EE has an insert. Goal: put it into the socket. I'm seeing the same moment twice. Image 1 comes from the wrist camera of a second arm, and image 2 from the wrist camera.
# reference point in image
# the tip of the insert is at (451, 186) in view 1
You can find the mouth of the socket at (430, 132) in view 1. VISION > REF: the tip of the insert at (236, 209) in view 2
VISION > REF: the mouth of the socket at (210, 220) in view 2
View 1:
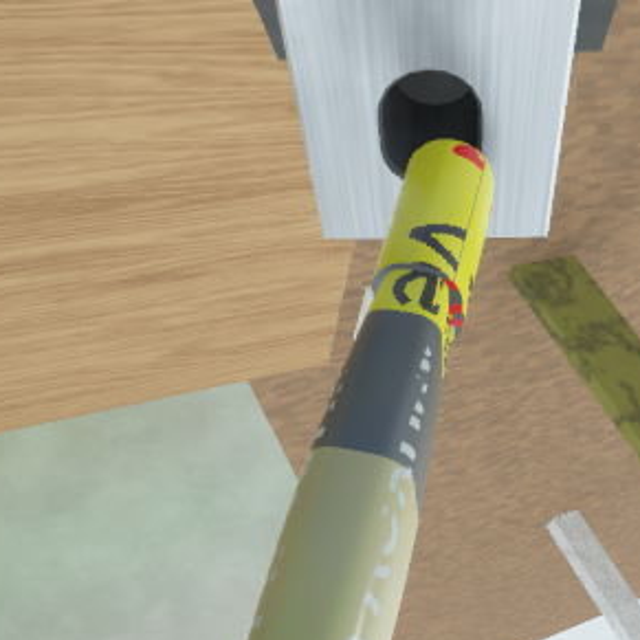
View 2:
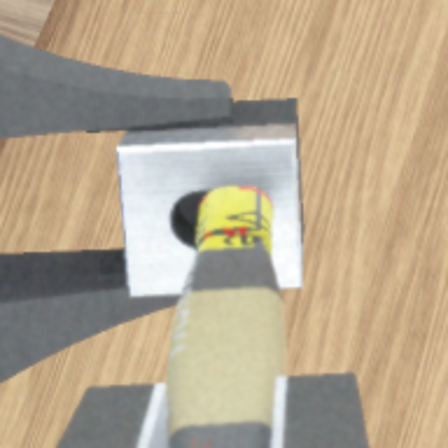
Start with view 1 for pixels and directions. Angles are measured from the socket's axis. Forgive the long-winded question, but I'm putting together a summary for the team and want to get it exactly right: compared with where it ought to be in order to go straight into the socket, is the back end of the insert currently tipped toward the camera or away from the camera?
Away
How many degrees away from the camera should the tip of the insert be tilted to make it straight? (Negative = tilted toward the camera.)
2°
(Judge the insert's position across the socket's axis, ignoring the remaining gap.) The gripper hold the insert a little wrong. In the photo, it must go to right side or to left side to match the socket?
Left side
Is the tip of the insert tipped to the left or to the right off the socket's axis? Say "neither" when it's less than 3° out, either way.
right
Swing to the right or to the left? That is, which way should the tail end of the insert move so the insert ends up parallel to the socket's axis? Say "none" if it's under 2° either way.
right
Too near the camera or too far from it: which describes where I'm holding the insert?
Too far from it.
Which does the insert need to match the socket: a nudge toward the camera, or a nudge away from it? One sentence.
It needs a nudge toward the camera.
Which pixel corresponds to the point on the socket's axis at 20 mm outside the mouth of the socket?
(419, 322)
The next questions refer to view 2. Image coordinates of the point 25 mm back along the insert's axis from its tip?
(231, 294)
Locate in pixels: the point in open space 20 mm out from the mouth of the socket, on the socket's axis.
(198, 261)
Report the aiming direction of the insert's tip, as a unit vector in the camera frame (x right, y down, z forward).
[-0.08, -0.40, 0.91]
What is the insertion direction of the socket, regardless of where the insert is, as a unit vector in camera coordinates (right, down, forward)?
[-0.06, -0.23, 0.97]
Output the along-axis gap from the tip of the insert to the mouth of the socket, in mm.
1.9
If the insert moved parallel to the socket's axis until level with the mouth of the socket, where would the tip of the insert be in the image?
(237, 206)
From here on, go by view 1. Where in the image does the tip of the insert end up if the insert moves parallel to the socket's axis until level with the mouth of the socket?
(452, 170)
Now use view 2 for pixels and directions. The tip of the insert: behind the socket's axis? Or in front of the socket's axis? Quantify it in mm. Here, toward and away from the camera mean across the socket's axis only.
3.0 mm in front
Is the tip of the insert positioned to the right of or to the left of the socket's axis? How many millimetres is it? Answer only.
3.3 mm right
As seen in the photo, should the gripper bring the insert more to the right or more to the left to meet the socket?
It should bring it more to the left.
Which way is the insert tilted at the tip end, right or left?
Left
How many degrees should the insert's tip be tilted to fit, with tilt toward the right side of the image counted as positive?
4°
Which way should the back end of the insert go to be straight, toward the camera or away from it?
Toward the camera, by 10°.
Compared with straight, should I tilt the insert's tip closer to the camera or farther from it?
Farther from the camera.
